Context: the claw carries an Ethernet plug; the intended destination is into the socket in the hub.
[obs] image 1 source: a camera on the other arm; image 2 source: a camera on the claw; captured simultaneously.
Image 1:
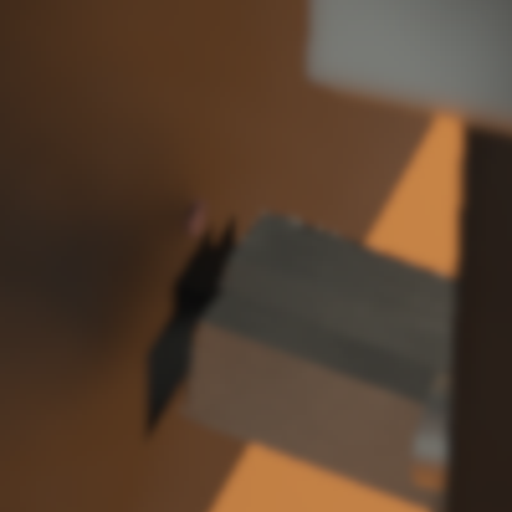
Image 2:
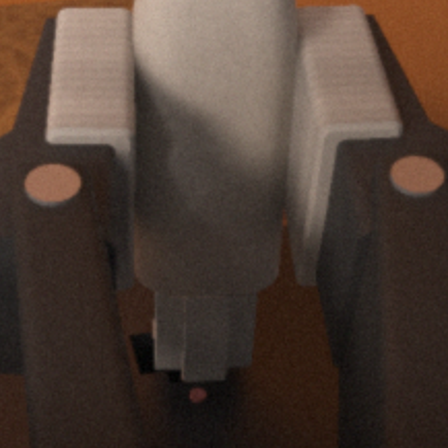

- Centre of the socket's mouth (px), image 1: (191, 327)
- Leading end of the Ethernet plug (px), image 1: (230, 313)
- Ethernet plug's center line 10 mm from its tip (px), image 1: (398, 375)
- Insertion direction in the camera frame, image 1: [-0.90, -0.32, 0.29]
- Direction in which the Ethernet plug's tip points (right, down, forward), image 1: [-0.90, -0.36, 0.26]
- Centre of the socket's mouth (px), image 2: (181, 347)
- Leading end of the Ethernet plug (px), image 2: (201, 351)
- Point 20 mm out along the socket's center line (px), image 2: (184, 235)
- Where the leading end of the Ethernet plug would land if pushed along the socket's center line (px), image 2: (201, 366)
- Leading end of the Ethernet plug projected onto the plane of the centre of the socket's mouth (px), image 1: (180, 297)
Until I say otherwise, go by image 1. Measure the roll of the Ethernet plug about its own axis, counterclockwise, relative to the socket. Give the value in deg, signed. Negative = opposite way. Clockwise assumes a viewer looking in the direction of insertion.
-10.6
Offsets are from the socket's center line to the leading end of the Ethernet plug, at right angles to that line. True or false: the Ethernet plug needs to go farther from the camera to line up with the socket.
True
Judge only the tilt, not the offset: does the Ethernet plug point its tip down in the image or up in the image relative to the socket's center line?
Up
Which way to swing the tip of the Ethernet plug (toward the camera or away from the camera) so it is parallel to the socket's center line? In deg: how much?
Away, 1.1 degrees
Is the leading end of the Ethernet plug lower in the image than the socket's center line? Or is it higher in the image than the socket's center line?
Higher
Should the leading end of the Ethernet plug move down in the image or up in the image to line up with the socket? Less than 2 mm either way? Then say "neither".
neither
